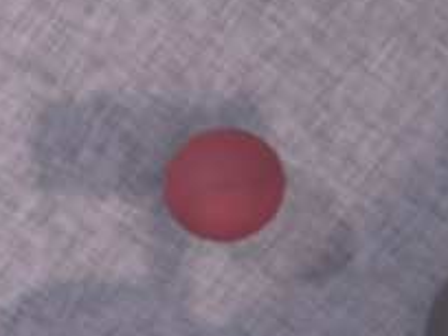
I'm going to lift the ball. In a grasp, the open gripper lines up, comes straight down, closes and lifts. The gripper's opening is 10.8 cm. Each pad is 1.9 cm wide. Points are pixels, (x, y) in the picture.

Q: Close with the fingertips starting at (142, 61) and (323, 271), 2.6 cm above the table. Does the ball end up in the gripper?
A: Yes
